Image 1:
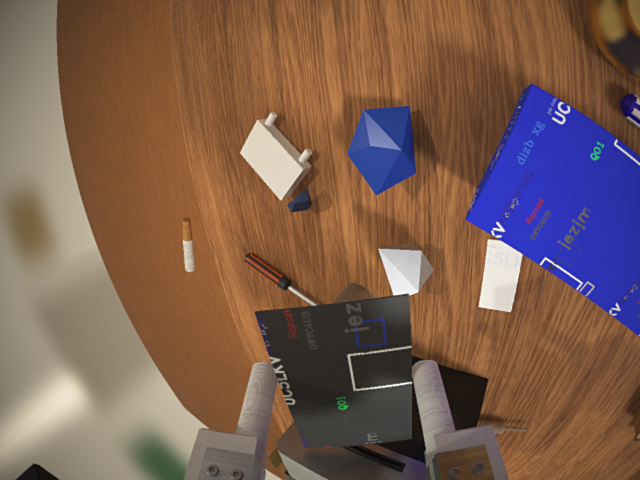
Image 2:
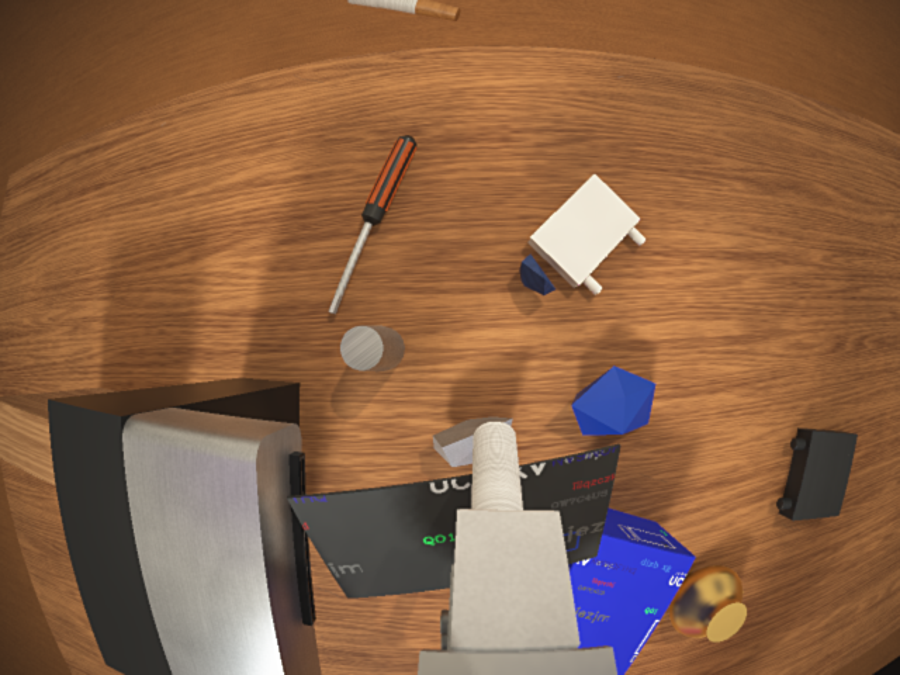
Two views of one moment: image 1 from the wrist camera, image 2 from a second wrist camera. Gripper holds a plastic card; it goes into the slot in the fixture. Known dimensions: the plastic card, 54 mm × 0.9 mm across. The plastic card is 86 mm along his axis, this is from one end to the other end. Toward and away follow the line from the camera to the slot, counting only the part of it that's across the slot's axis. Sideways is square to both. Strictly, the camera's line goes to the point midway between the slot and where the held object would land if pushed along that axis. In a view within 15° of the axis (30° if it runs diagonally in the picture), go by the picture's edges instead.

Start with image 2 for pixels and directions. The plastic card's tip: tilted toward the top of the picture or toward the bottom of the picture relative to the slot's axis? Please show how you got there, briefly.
Tip at [320, 556]
50 mm back along its center line: [489, 535]
If it were straight, that would be at [492, 570]
The difference has a component of 34.4 px toward the top of the picture
At about 3.37 px/mm, that's 34.4 / 3.37 = 10.2 mm
Its tail end leans asin(10.2 / 50) = 12° that way, so its tip points toward the bottom of the picture
So: Down
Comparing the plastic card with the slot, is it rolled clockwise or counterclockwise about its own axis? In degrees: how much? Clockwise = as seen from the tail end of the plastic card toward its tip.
30° counterclockwise
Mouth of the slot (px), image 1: [353, 445]
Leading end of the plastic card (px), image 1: [358, 444]
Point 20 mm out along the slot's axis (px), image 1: [354, 429]
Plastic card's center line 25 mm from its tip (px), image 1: [352, 416]
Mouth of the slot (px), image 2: [307, 546]
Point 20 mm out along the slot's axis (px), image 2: [372, 555]
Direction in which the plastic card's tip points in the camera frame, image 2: [-0.98, 0.14, -0.10]
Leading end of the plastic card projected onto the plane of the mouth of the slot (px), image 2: [307, 553]
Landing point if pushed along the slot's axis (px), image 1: [357, 448]
